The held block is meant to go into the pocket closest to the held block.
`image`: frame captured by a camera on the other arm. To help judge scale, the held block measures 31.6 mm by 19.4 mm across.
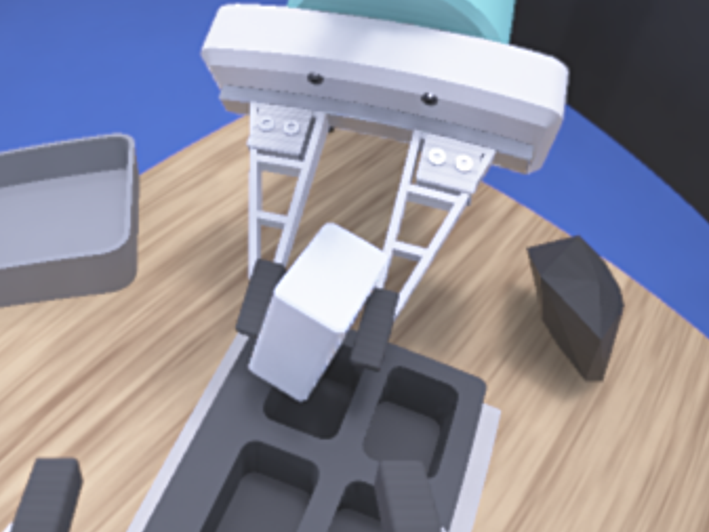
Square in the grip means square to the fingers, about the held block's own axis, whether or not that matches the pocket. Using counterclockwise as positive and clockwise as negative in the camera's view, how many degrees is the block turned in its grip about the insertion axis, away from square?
-9.0°
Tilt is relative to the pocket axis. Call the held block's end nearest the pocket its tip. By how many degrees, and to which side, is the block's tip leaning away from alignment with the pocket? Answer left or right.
10.1 degrees, left
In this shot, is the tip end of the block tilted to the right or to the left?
It's tilted to the left.
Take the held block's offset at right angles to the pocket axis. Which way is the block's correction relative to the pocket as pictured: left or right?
Right
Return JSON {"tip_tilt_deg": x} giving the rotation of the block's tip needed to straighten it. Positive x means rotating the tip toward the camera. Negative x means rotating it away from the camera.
{"tip_tilt_deg": 4.3}
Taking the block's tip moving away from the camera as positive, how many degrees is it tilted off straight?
4.3°
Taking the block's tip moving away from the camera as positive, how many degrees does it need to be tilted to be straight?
-4.3°
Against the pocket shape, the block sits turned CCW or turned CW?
CW
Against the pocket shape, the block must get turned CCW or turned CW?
CCW
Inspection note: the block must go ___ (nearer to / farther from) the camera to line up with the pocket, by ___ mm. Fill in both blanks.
Nearer to, 4.8 mm
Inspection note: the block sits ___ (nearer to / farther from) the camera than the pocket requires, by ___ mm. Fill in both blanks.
Farther from, 4.8 mm
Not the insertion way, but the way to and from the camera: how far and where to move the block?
4.8 mm closer to the camera
